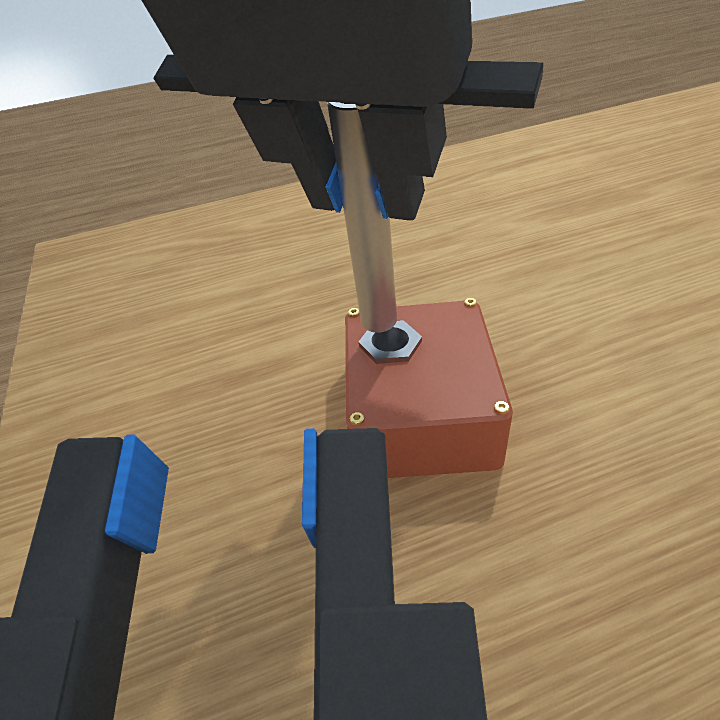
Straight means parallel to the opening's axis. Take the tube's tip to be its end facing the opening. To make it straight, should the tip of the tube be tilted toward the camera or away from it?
The tip should be tilted 8° toward the camera.
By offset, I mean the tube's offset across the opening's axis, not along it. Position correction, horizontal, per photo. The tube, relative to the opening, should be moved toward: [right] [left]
Right
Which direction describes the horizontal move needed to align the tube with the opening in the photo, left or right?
Right
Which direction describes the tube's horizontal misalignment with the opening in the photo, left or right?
Left
